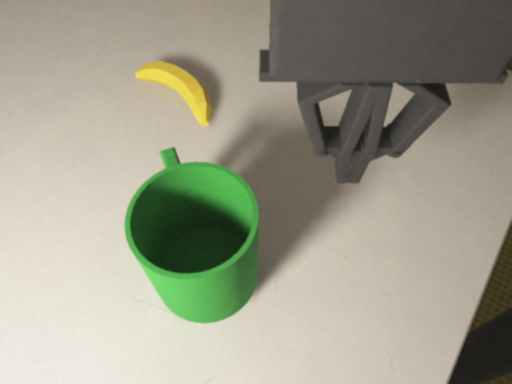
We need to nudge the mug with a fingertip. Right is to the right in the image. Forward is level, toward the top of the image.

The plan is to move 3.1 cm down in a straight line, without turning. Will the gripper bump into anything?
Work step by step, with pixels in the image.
Path of the gripper's tip: (346, 173) to (339, 197)
Height above the table: 10.4 cm to 7.3 cm
Nothing is in the way.
Answer: No.
